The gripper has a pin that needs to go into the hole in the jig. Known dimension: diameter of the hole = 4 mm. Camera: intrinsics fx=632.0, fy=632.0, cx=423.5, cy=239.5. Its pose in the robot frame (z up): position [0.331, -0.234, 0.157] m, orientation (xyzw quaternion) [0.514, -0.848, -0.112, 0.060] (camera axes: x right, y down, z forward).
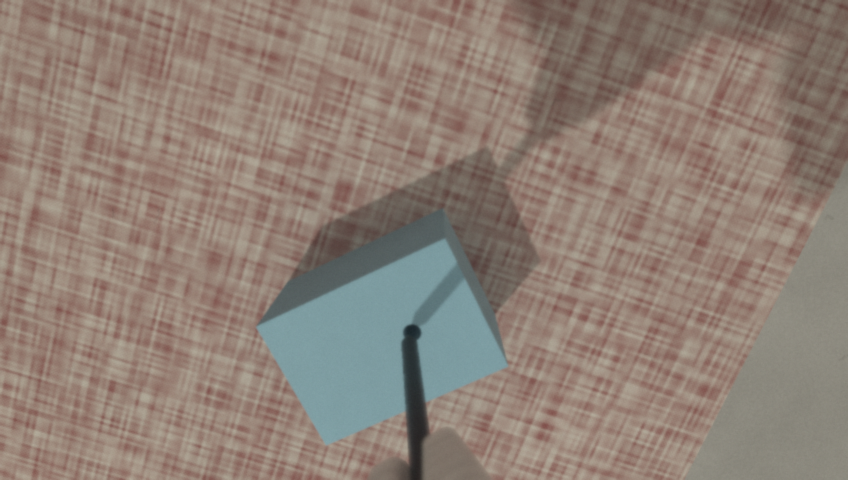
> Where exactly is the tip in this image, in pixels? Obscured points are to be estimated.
(408, 335)
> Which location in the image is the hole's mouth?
(412, 332)
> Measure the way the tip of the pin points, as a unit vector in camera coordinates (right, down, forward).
[-0.06, -0.20, 0.98]
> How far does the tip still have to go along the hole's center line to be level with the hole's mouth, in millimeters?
1.7 mm
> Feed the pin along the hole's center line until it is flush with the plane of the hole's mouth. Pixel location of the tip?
(408, 332)
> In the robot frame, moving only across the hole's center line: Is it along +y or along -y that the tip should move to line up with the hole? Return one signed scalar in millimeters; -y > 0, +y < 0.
0.6
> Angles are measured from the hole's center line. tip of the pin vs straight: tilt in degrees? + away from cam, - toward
+3.1°
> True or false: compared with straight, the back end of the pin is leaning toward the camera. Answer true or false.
true
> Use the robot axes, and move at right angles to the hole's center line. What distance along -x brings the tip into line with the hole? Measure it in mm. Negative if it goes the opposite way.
0.5
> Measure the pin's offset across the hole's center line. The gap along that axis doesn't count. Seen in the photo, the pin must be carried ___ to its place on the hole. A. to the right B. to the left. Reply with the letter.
A
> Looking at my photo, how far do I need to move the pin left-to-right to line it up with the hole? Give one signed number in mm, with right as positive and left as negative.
+0.7 mm
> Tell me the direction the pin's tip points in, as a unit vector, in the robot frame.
[-0.01, 0.09, -1.00]
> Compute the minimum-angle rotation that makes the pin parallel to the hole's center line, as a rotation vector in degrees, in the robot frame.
[-5, 0, 0]
